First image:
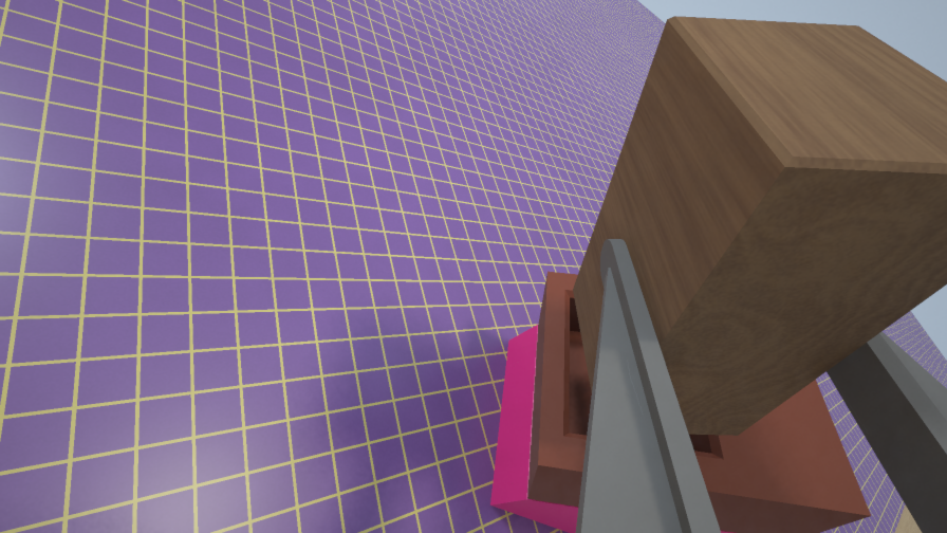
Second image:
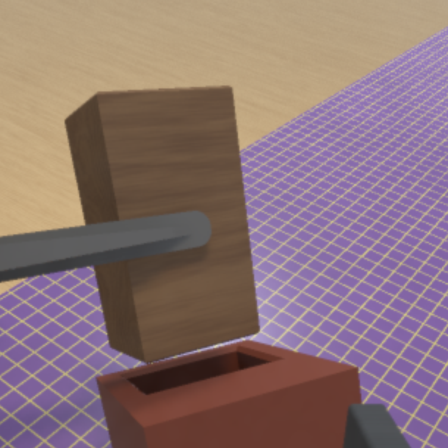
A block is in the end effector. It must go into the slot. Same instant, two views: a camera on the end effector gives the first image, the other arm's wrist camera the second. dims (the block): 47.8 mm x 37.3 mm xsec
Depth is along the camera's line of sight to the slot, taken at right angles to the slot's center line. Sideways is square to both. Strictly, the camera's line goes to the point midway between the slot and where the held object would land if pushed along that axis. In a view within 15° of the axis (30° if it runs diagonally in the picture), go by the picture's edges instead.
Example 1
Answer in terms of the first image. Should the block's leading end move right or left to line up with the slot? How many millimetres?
Left, 2.0 mm
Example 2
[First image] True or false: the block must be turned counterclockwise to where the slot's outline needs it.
False
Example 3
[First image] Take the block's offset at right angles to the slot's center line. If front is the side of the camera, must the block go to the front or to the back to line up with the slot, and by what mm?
To the back, 3.4 mm.
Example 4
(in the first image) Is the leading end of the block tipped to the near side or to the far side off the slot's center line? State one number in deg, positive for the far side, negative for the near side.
-2
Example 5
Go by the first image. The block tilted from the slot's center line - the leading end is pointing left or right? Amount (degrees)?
Left, 3 deg
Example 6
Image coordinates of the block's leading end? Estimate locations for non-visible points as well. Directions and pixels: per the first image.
(644, 355)
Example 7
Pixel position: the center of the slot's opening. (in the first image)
(632, 362)
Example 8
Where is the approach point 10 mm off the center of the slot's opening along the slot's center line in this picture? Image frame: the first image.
(641, 346)
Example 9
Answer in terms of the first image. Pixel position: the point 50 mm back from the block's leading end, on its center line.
(724, 237)
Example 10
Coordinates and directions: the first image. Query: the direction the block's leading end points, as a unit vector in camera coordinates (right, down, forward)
[-0.04, 0.66, 0.75]
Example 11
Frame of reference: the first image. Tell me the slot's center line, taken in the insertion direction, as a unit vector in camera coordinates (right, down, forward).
[0.02, 0.66, 0.75]
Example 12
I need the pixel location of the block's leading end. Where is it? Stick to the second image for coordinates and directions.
(183, 341)
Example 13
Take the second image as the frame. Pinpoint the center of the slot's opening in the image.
(197, 367)
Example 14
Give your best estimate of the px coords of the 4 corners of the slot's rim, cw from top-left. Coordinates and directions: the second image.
(124, 374), (235, 346), (277, 359), (148, 393)
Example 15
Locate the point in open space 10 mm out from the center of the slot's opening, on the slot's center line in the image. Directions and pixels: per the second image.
(192, 342)
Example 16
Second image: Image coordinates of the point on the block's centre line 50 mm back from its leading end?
(162, 207)
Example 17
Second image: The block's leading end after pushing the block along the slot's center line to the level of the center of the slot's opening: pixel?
(188, 369)
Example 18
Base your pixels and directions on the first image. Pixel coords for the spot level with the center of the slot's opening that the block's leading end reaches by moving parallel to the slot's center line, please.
(634, 372)
